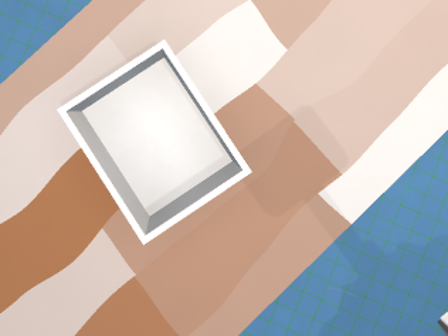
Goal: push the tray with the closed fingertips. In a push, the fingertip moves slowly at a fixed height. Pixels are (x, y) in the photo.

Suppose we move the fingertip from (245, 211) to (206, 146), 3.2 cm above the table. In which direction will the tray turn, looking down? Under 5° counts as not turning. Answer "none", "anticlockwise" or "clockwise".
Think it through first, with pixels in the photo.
In the photo, it goes mostly up.
The center of mass is at (156, 137).
The push's line passes right of the center of mass.
Pushing up, right of the center of mass, turns it counterclockwise.
Answer: anticlockwise
